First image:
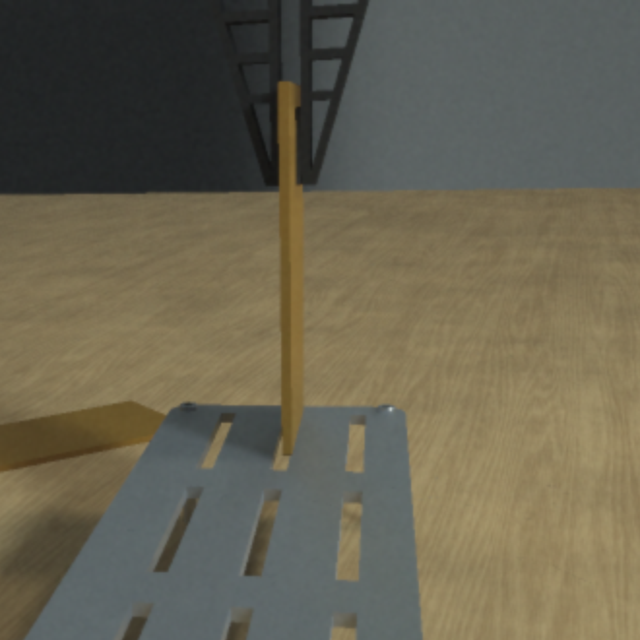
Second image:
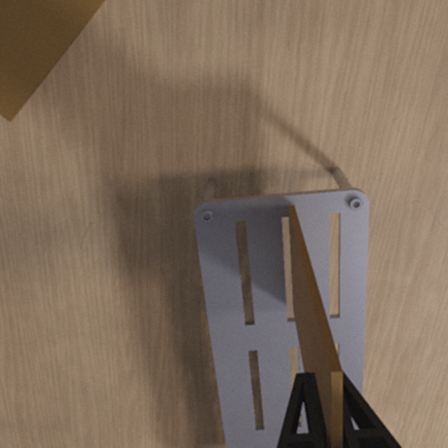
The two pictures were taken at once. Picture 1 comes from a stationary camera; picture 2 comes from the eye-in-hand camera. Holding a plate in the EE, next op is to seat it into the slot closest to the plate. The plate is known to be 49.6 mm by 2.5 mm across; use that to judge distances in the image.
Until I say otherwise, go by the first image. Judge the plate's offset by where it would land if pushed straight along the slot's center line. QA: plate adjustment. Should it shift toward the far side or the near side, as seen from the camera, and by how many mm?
Near side, 5.8 mm
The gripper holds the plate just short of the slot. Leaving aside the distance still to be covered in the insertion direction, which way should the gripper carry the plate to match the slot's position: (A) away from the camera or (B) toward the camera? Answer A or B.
B
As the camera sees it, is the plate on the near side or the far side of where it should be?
the far side
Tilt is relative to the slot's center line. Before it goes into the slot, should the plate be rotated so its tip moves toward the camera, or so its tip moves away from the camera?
It should be rotated so its tip moves away from the camera.
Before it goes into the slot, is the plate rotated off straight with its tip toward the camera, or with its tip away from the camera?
It's rotated with its tip toward the camera.
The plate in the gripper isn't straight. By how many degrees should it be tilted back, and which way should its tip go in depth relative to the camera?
2°, tip away from the camera
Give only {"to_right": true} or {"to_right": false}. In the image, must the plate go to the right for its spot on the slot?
{"to_right": false}
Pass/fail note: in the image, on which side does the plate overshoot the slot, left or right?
Right
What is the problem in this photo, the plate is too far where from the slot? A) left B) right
B
